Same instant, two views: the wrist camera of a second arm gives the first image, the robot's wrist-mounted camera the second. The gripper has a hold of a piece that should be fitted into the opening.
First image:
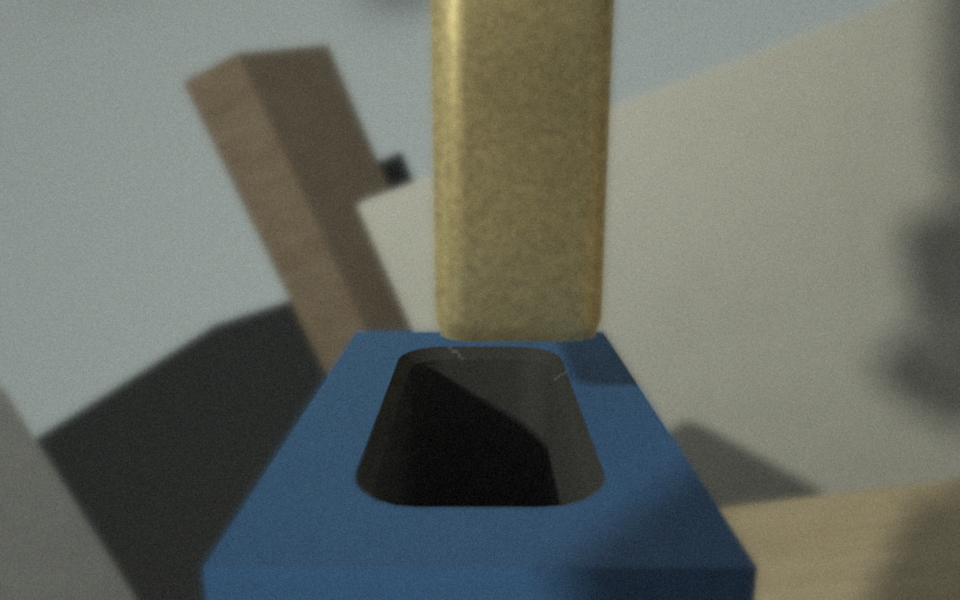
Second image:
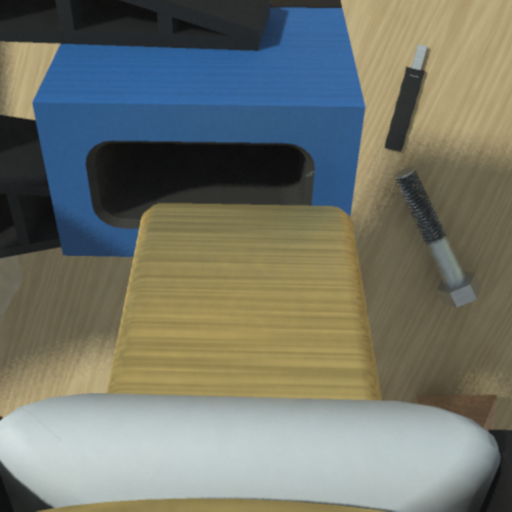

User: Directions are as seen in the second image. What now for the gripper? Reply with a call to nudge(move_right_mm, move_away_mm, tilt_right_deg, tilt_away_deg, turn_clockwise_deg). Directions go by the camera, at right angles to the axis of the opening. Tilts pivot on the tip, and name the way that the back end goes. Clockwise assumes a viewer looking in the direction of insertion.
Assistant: nudge(-6.4, -2.2, 0, 0, 0)

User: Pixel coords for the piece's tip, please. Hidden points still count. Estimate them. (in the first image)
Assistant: [510, 298]

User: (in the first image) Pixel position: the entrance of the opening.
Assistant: [480, 404]

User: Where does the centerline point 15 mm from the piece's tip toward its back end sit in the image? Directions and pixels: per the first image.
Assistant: [512, 110]

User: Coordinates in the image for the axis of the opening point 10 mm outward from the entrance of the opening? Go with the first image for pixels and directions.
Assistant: [480, 274]

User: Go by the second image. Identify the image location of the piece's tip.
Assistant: [246, 236]

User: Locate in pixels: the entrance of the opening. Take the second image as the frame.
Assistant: [200, 188]

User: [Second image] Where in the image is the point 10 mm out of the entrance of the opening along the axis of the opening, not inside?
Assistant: [195, 237]

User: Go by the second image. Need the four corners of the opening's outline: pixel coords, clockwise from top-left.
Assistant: [90, 146], [308, 149], [302, 226], [101, 222]

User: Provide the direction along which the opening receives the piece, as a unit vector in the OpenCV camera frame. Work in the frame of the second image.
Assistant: [0.03, -0.63, 0.78]

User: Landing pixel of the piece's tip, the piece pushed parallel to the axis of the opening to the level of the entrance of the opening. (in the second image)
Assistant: [246, 203]

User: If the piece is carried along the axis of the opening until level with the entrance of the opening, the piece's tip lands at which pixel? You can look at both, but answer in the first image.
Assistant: [510, 376]
